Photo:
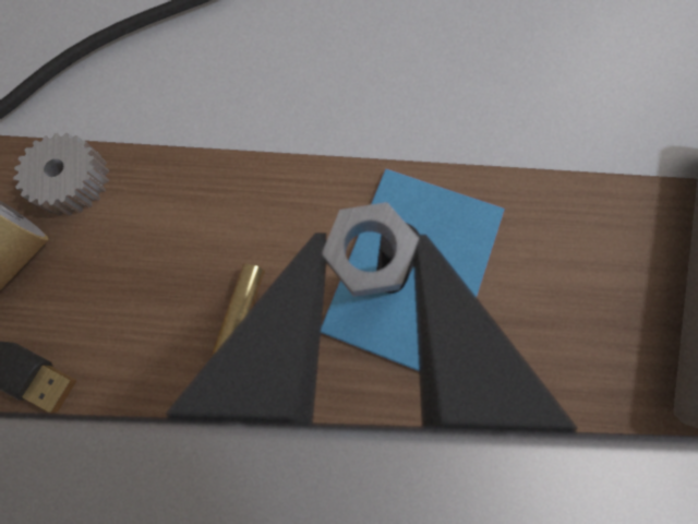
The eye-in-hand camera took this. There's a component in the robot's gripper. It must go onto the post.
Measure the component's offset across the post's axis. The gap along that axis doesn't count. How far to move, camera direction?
9 mm away from the camera.
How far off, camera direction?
9 mm too close to the camera.
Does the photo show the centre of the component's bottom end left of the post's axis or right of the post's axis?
Left
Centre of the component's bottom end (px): x=369, y=255
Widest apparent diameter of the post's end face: 41 px
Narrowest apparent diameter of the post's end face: 39 px
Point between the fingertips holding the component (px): x=370, y=241
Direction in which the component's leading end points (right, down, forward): [0.03, 0.20, 0.98]
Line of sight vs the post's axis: 19 degrees
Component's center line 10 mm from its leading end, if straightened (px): x=370, y=242
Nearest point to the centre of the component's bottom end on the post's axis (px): x=404, y=226
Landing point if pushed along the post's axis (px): x=369, y=267
